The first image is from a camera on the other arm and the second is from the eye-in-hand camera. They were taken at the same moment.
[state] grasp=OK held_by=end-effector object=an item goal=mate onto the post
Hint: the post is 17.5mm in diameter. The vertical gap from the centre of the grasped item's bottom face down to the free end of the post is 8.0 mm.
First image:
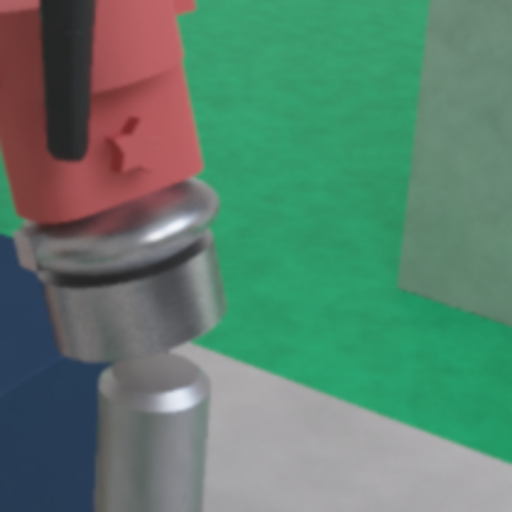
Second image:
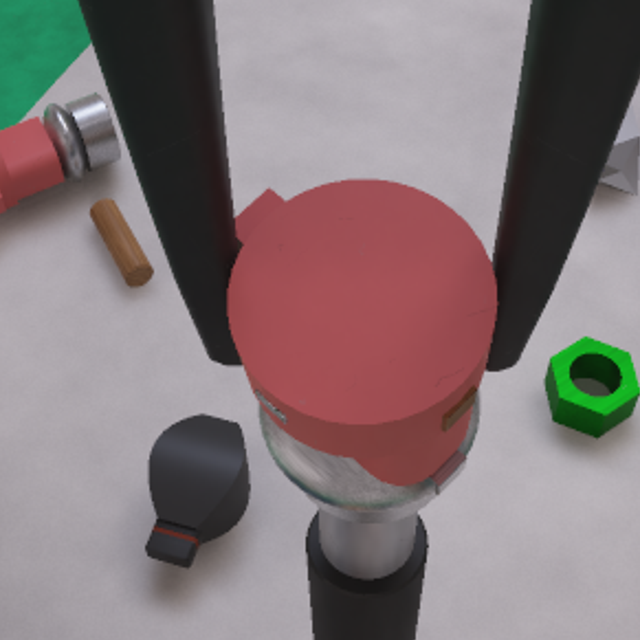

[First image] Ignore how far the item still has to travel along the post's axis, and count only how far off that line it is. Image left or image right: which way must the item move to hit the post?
Image right
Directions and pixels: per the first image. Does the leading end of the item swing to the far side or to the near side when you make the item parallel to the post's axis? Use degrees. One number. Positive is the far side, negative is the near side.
6
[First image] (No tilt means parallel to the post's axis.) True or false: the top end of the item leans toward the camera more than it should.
False
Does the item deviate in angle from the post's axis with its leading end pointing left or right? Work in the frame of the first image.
right
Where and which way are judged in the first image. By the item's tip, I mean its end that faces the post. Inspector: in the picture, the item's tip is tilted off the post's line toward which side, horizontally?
Right
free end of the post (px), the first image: (155, 371)
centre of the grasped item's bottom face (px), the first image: (141, 324)
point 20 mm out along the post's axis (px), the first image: (161, 256)
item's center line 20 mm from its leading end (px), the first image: (114, 203)
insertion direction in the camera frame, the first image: [-0.09, 0.93, 0.34]
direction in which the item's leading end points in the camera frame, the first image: [0.16, 0.95, 0.27]
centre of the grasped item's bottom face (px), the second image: (371, 438)
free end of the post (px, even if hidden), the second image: (369, 451)
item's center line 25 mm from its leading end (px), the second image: (368, 384)
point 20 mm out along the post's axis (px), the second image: (372, 380)
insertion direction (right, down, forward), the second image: [-0.04, 0.47, 0.88]
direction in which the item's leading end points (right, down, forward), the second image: [0.00, 0.22, 0.98]
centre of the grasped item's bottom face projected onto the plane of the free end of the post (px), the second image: (370, 465)
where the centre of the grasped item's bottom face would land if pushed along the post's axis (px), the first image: (139, 370)
